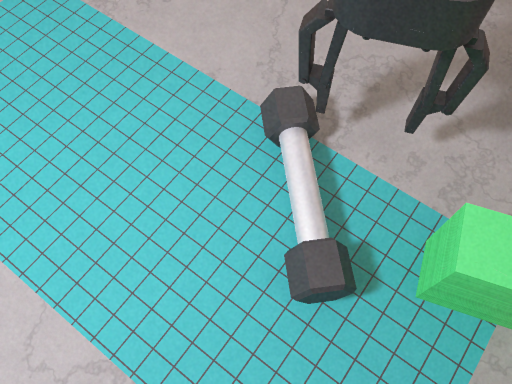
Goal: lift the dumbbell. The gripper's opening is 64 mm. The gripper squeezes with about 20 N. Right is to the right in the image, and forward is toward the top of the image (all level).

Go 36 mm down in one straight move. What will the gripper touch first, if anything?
The dumbbell
